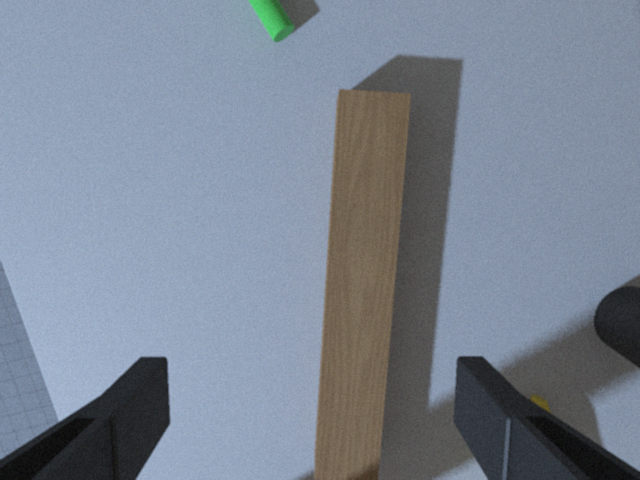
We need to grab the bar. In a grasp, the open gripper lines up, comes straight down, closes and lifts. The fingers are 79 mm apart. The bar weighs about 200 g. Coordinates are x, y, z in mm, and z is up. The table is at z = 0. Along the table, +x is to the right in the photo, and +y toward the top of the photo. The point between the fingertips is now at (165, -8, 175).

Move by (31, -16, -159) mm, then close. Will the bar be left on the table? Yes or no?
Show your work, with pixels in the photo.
Open fingertips: (300, 293) and (415, 294)
Their height above the table: 17 mm
Way in: clear.
The fingers overlap it by 13 mm from their tips.
Width at the pads: 44 mm
Once gripped, the pads press on it head-on.
Weight: about 200 g
Center of mass: (357, 292), 0 mm horizontally from the middle of where it's gripped
The pads can hold that.
Answer: No

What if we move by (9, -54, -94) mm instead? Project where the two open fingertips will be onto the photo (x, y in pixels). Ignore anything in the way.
(256, 395) and (404, 395)

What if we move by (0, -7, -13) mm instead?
(186, 391) and (438, 391)

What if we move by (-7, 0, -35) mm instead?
(184, 342) and (400, 342)
